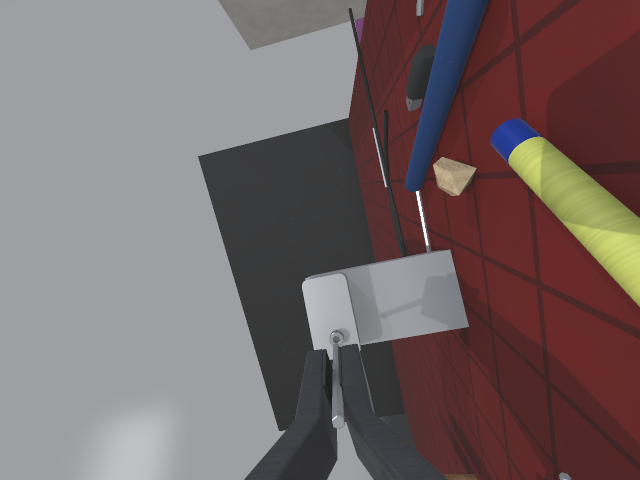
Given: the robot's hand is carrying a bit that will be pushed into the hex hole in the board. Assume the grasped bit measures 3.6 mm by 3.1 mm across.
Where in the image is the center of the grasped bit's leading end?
(336, 345)
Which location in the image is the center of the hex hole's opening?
(336, 339)
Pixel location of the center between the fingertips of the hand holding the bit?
(338, 369)
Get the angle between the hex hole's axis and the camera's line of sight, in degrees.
16°
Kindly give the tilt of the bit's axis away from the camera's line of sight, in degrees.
13°
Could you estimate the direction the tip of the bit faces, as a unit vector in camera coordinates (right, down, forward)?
[0.05, 0.13, 0.99]
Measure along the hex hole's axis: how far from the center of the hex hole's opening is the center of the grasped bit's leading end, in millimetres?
12.0 mm
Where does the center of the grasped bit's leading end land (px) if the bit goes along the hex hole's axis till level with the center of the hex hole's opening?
(337, 339)
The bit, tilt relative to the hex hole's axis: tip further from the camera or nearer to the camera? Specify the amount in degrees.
Further, 4°
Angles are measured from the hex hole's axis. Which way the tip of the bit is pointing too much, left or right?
It points too much to the left.
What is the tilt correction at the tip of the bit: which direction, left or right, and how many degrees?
Right, 3°
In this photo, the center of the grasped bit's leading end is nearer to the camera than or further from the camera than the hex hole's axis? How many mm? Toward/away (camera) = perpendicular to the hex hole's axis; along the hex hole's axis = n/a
Nearer, 0.2 mm
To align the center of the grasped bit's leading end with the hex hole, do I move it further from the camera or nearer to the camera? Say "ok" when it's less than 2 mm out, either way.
ok
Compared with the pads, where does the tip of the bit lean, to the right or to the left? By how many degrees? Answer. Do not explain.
Left, 6°
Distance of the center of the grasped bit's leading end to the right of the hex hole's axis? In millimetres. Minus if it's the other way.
+0.5
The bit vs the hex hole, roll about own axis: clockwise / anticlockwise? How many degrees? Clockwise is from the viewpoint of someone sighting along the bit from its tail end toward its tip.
Hard to tell from this view: probably between 22° clockwise and 17° anticlockwise. A closer look or another angle would help.
